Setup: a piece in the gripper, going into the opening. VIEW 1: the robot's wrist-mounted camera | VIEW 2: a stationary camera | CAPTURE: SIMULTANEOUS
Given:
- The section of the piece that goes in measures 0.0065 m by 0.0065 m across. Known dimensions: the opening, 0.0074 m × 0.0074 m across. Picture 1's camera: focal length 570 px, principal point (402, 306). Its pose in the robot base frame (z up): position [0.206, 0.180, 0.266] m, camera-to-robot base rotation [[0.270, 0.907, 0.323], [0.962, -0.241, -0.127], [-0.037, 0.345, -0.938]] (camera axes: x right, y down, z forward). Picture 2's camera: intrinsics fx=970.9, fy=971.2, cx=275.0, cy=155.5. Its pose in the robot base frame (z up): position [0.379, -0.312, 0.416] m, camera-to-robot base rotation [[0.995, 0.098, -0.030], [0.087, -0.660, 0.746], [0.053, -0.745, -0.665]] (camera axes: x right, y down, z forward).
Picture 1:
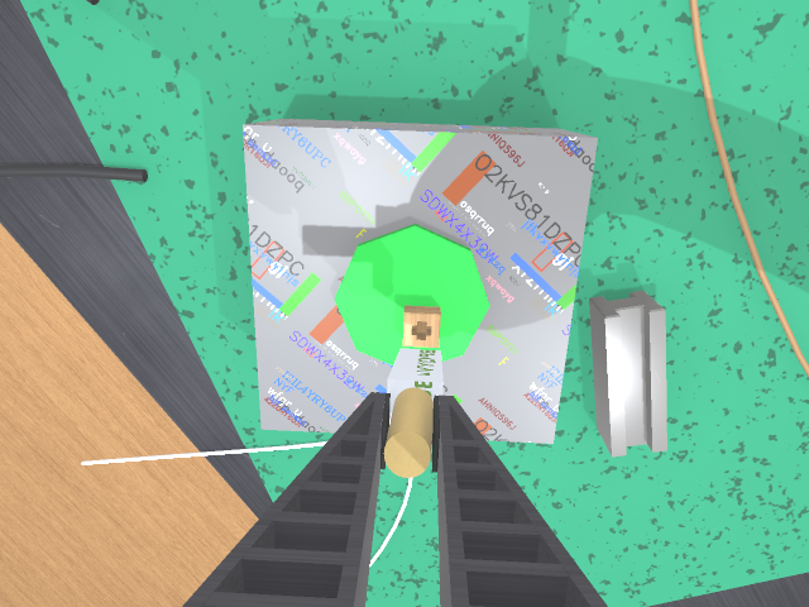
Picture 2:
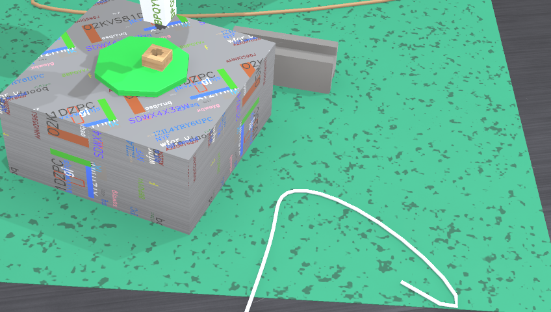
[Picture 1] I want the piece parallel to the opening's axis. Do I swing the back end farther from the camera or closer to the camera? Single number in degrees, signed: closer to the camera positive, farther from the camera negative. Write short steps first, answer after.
If it were straight, the piece would be seen about 26° from end-on
It's seen about 23° from end-on
Its back end leans 26 - 23 = 3° closer to the camera, so its tip points farther from the camera
=> -3
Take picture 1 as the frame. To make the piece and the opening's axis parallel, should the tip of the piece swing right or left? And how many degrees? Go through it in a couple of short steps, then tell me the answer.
Tip at (421, 361)
50 mm back along its center line: (409, 437)
If it were straight, that would be at (419, 446)
The difference has a component of 9.9 px left
At about 3.88 px/mm, that's 9.9 / 3.88 = 2.6 mm
Its back end leans asin(2.6 / 50) = 3° that way, so its tip points right
=> Left, 3°
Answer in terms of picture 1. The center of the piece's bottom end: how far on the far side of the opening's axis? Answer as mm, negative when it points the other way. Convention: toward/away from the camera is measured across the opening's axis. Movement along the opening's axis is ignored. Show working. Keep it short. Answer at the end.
Picture 1: tip at (421, 361), opening at (421, 330)
Picture 2: tip at (161, 26), opening at (156, 52)
Let g be the gap along the axis, d the offset away from picture 1's camera, and s the offset to the right in picture 1
s ≈ 0.0 mm
In picture 1 it looks 10.6 mm out along the axis: 0.39 g + 0.92 d = 10.6
In picture 2 it looks 14.7 mm out along the axis: 0.81 g - 0.27 d + 0.52 s = 14.7
Solving: g = 19.3 mm, d = 3.4 mm
=> 3.4
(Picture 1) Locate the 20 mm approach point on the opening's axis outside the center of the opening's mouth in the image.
(421, 353)
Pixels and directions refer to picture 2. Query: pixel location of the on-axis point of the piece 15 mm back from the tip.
(158, 5)
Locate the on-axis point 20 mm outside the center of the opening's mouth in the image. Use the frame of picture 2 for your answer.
(156, 24)
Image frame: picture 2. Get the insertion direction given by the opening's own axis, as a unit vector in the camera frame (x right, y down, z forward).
[-0.05, 0.74, 0.67]
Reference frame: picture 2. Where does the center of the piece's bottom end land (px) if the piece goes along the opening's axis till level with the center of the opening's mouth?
(162, 53)
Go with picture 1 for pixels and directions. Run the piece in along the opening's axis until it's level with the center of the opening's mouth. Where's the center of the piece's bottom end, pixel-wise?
(421, 339)
